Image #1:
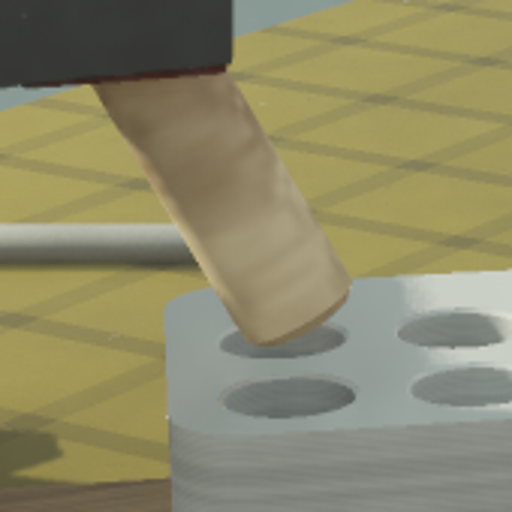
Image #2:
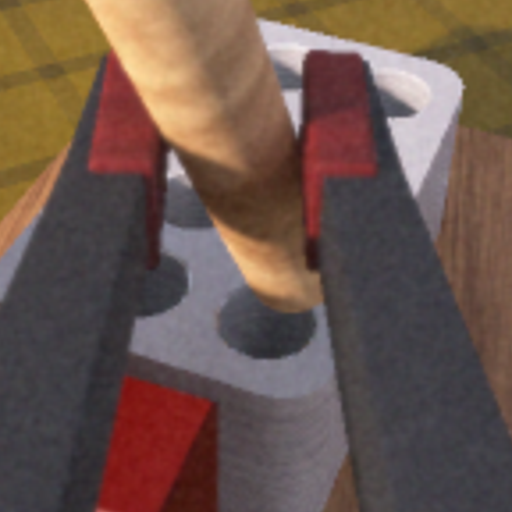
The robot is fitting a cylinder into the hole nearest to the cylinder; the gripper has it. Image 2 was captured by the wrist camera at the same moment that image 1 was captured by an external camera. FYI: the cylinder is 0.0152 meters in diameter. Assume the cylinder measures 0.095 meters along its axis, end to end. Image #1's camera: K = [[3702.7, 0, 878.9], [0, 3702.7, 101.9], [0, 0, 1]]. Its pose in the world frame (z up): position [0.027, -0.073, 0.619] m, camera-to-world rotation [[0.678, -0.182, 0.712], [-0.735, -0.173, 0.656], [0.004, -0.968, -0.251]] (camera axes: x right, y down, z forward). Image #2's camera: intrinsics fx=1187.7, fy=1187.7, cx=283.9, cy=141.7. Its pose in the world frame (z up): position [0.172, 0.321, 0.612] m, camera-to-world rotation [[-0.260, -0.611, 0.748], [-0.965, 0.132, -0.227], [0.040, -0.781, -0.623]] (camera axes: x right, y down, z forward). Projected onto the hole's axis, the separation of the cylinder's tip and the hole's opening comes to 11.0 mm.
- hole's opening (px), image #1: (289, 394)
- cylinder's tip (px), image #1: (304, 319)
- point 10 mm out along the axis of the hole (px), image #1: (286, 319)
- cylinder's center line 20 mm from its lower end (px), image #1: (224, 185)
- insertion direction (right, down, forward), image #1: [0.00, 0.97, 0.25]
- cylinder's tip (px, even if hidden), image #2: (295, 270)
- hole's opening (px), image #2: (266, 319)
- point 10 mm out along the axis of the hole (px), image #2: (268, 277)
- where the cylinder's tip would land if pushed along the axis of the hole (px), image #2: (292, 317)
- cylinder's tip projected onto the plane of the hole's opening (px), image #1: (307, 403)
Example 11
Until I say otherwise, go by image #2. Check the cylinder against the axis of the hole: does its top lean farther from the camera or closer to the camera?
closer
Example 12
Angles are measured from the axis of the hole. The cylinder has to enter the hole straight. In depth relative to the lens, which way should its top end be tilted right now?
Away from the lens
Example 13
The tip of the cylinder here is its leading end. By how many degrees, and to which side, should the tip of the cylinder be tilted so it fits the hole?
11° to the left
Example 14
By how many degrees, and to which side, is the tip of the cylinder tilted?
11° to the right
